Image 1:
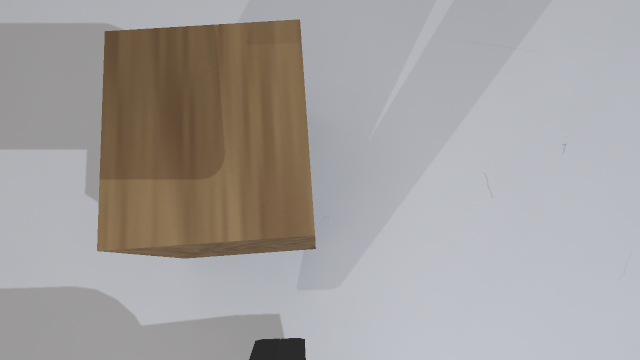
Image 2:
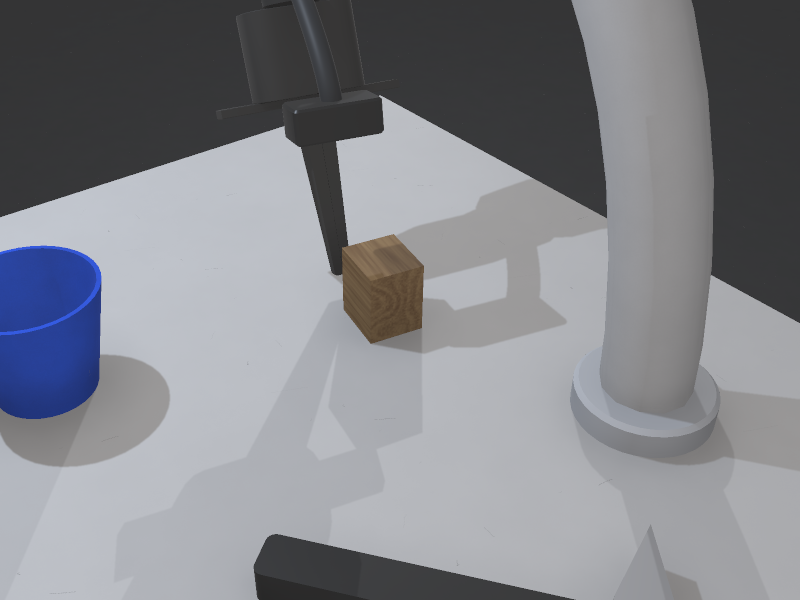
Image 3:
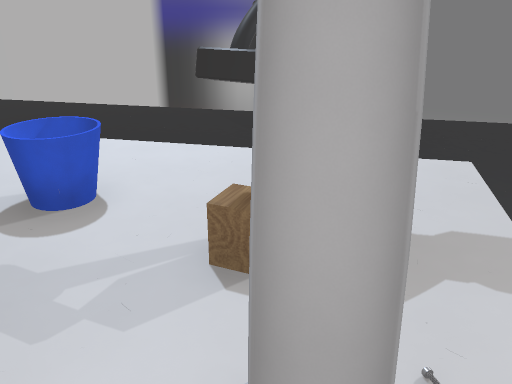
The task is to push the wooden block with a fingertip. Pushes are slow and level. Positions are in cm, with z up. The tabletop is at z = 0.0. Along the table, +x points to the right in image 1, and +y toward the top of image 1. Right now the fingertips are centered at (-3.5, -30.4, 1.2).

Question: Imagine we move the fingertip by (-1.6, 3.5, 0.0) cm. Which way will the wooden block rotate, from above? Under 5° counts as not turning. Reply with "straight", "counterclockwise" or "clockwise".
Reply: clockwise
